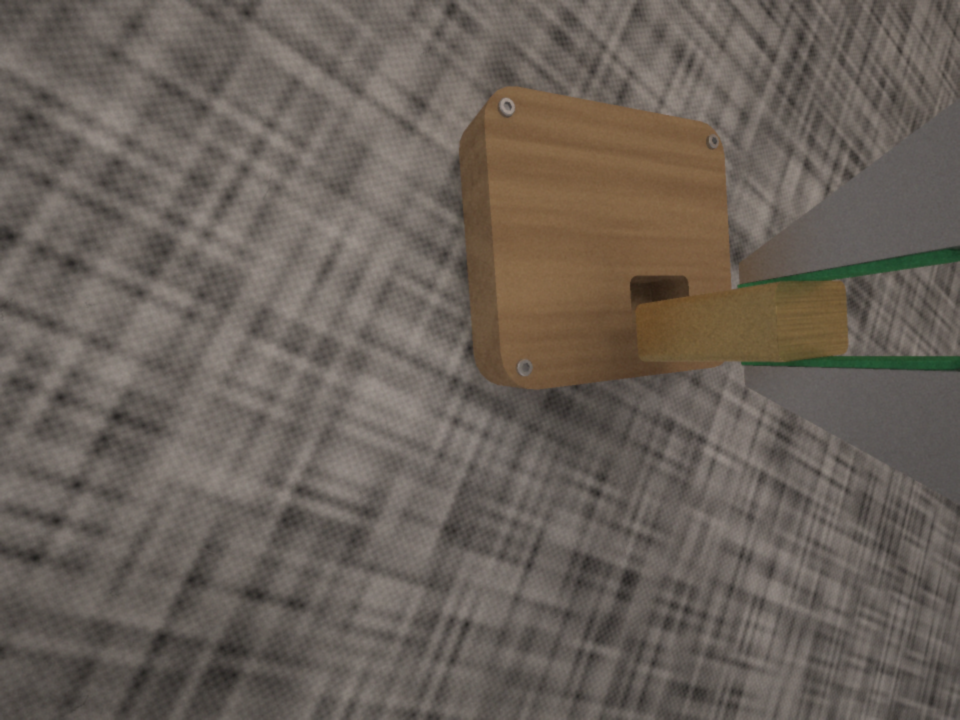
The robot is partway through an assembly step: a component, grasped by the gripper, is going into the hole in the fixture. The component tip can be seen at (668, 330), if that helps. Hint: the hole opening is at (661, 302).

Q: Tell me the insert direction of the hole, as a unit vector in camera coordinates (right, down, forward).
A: [-0.40, 0.00, 0.92]
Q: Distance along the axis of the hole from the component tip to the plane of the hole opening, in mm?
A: 10.1 mm
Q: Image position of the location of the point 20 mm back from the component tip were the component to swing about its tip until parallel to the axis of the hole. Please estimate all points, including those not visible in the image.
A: (748, 325)
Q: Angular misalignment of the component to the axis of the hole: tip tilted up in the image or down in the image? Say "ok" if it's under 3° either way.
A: ok
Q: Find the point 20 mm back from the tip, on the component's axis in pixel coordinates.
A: (748, 324)
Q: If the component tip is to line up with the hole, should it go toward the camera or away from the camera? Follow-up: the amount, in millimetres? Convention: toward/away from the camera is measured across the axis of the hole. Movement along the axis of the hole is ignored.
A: 9.0 mm away
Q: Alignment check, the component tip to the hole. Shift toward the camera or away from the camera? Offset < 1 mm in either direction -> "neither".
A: away
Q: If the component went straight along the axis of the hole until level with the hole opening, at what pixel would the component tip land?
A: (638, 332)
